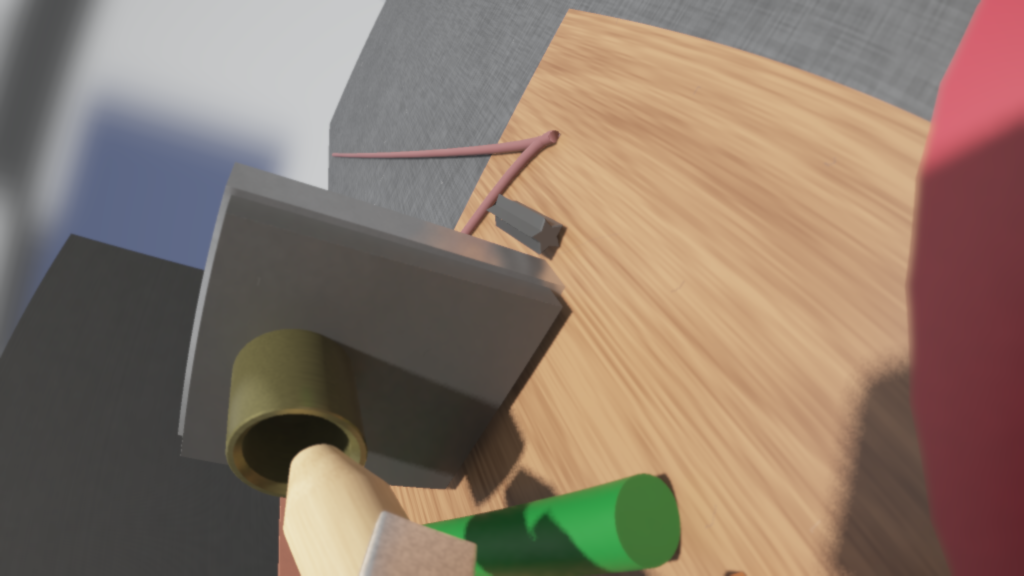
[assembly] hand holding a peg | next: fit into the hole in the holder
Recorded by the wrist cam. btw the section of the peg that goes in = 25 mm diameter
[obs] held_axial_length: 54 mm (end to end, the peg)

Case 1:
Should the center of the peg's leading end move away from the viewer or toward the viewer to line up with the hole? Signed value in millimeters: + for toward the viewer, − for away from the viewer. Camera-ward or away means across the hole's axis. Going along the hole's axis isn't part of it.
-3.0
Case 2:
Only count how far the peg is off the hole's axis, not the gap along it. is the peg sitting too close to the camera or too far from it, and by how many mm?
too close to the camera, 3.0 mm
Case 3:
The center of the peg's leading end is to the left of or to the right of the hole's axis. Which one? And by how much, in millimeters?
right, 4.4 mm
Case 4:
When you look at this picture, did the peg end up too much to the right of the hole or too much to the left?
right
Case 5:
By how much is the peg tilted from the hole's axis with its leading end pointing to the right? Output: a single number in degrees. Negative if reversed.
-14.6
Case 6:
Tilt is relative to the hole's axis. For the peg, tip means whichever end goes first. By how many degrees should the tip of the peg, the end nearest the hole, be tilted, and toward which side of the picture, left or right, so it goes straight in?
14.6° to the right
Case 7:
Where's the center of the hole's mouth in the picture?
(297, 458)
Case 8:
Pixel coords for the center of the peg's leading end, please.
(316, 463)
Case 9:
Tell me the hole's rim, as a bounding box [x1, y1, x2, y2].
[241, 420, 351, 490]
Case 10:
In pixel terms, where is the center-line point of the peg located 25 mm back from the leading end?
(358, 553)
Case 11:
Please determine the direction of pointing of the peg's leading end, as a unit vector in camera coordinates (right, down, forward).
[-0.54, -0.52, 0.66]
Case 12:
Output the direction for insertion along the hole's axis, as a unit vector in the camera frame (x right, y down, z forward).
[-0.32, -0.54, 0.78]
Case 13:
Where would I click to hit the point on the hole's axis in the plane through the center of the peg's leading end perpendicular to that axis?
(297, 471)
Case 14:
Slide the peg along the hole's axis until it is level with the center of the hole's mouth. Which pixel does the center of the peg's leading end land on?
(314, 449)
